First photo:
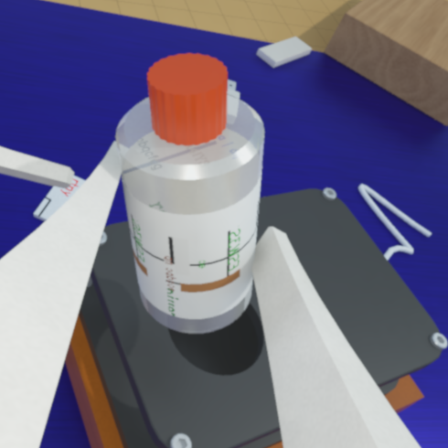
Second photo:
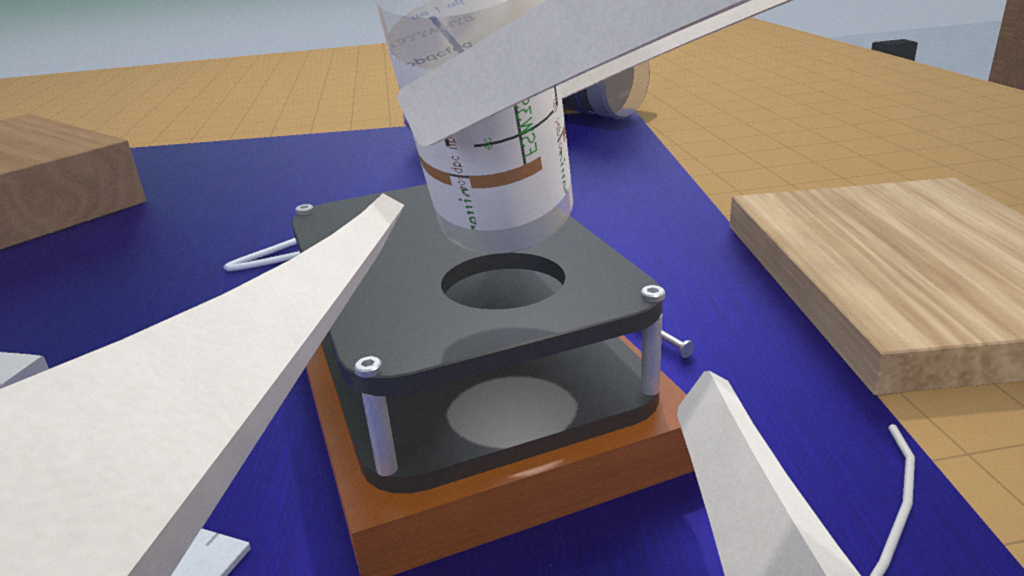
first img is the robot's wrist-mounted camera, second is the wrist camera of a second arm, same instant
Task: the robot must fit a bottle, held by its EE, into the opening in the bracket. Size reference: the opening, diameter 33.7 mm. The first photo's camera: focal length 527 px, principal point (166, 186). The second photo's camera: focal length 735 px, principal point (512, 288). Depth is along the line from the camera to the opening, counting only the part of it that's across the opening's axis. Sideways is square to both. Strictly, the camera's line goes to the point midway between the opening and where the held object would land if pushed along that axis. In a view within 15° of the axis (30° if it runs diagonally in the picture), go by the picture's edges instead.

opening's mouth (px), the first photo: (216, 325)
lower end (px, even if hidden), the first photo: (195, 288)
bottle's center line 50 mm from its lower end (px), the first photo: (190, 153)
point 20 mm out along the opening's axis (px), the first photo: (237, 294)
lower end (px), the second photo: (506, 212)
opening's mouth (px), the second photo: (503, 278)
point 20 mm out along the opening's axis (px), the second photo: (497, 209)
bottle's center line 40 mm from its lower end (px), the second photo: (475, 58)
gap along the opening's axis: 25 mm
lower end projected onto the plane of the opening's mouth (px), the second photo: (512, 305)
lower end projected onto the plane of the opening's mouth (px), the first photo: (172, 328)
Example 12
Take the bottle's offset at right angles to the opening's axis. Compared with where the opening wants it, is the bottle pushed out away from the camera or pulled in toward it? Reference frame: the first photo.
Pulled in
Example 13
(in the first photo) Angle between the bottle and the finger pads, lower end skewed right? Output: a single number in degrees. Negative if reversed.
30
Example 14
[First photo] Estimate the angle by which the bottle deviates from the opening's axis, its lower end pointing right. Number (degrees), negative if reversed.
18
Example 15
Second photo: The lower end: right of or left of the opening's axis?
right
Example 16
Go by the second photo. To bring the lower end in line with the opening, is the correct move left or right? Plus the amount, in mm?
left, 2 mm
